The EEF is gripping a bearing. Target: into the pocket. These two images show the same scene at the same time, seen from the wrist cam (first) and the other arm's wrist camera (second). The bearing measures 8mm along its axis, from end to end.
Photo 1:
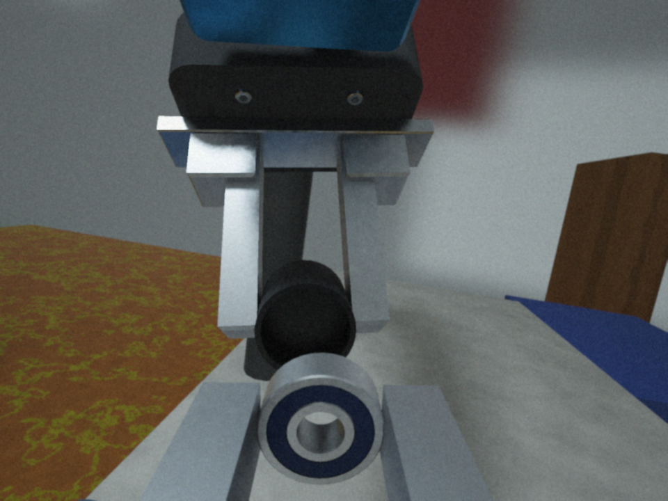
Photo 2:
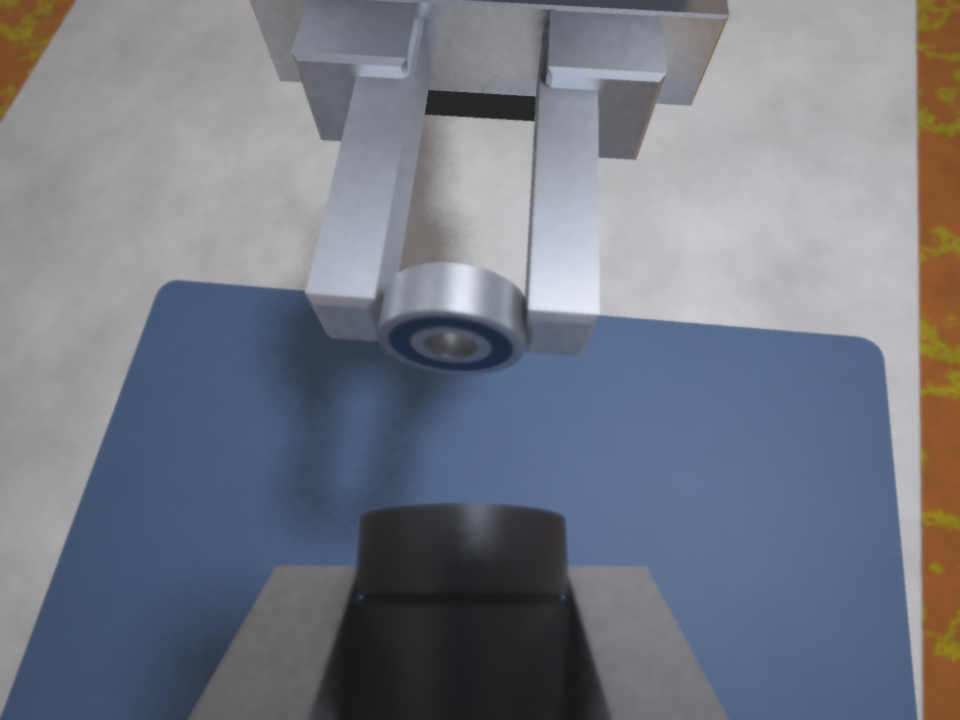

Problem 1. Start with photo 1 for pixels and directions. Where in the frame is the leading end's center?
(321, 405)

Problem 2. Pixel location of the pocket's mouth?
(306, 331)

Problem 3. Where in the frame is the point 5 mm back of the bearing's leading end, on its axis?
(320, 422)

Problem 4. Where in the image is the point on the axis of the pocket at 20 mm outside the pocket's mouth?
(308, 373)

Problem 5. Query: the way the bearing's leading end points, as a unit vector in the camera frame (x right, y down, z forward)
[-0.02, -0.24, 0.97]

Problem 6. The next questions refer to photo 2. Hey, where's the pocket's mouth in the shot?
(463, 520)

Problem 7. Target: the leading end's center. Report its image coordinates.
(450, 346)

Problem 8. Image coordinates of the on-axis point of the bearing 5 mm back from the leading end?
(454, 317)

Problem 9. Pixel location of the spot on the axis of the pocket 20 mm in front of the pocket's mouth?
(464, 377)

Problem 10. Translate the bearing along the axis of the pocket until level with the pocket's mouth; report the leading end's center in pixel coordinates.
(446, 524)

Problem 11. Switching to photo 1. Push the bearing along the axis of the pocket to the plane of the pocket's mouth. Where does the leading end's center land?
(314, 342)

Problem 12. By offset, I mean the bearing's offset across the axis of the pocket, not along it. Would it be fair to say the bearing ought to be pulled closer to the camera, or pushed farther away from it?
pulled

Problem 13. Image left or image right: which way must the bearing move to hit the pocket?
Image left

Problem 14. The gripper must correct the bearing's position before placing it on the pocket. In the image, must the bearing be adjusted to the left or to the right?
To the left
